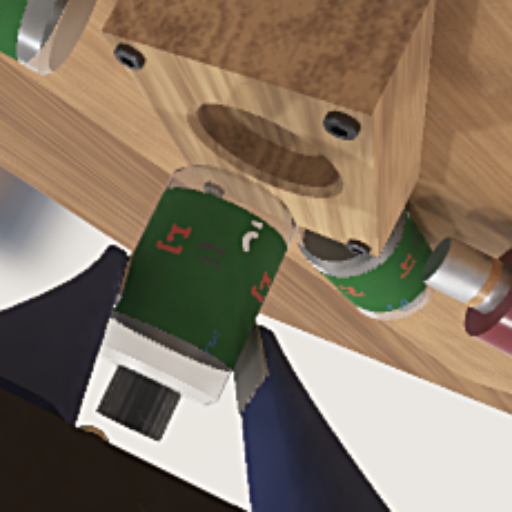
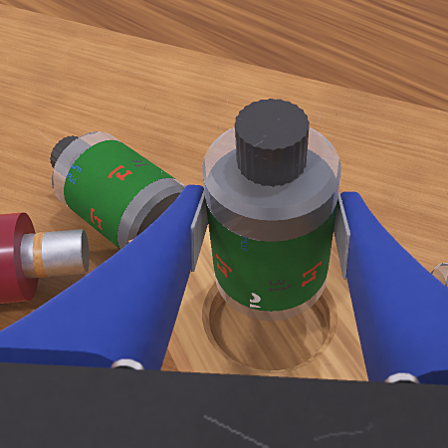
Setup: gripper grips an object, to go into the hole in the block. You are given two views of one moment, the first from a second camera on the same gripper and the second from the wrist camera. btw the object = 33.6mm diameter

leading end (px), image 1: [236, 197]
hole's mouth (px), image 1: [262, 153]
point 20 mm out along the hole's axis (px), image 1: [224, 226]
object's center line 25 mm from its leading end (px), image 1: [194, 286]
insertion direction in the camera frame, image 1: [0.46, -0.88, 0.08]
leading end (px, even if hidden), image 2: [270, 274]
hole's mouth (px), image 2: [269, 312]
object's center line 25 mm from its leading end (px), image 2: [271, 223]
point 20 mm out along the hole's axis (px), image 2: [271, 271]
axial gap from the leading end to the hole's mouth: 10.9 mm
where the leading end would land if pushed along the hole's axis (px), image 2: [269, 296]
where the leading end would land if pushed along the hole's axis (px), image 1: [256, 159]
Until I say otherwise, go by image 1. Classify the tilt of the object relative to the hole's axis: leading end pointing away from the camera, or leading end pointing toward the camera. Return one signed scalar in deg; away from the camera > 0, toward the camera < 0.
+5
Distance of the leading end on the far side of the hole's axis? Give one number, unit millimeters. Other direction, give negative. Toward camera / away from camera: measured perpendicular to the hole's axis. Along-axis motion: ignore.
+6.0
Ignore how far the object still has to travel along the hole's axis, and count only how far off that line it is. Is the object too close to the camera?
No.
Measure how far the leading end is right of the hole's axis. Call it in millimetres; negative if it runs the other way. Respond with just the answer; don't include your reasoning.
-0.8
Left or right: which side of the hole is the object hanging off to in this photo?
left
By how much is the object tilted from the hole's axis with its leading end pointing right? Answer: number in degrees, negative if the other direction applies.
-2
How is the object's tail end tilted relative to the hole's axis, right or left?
right
